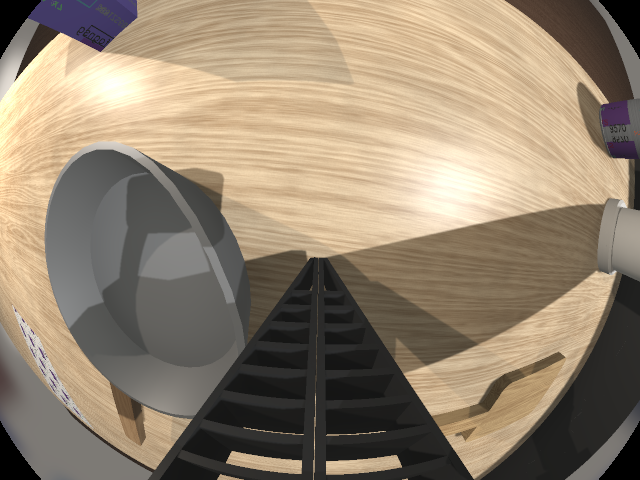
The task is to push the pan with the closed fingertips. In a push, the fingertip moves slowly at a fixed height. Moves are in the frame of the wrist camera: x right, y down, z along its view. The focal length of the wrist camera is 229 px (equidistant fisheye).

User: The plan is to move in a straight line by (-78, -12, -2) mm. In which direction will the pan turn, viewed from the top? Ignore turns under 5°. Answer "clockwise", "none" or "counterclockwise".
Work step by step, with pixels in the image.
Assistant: The push goes from (318, 268) to (166, 241).
In the image, it goes mostly left.
The center of mass is at (136, 302).
The push's line passes above the center of mass.
Pushing left, above the center of mass, turns it counterclockwise.
Answer: counterclockwise
